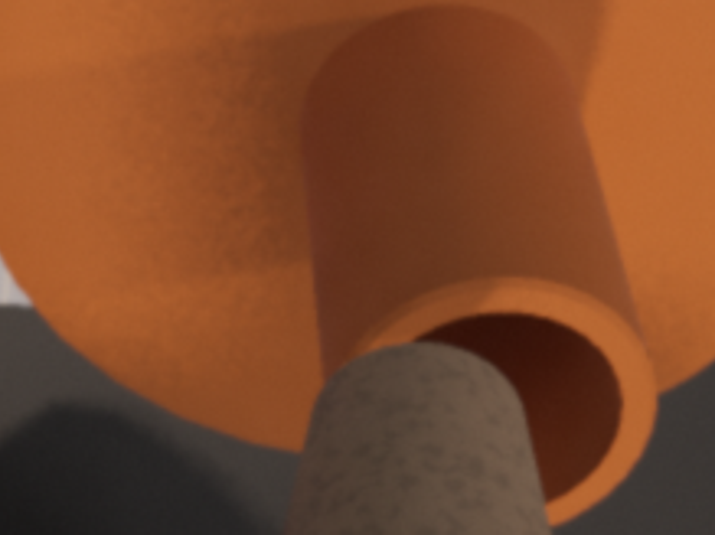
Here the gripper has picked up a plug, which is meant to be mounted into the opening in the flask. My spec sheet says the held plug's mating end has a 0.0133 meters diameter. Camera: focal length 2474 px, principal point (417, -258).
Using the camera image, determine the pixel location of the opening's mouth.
(493, 417)
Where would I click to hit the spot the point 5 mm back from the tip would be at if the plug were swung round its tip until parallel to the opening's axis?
(428, 502)
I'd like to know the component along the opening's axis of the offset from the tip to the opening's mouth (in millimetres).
9 mm
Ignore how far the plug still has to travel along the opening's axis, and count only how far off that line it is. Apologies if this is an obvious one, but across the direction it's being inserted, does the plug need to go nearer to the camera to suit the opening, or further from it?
further
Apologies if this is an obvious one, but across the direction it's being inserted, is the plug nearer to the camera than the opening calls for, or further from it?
nearer
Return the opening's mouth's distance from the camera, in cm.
13.5 cm
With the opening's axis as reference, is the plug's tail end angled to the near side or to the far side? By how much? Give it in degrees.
Near side, 1 deg
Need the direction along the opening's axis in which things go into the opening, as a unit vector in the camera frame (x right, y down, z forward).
[-0.10, -0.42, 0.90]
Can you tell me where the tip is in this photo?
(417, 429)
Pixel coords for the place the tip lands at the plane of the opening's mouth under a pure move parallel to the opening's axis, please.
(399, 304)
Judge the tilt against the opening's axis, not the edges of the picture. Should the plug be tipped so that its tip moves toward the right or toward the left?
Its tip should move toward the left.
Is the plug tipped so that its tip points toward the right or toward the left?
Its tip points toward the right.
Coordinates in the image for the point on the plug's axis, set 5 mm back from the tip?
(417, 502)
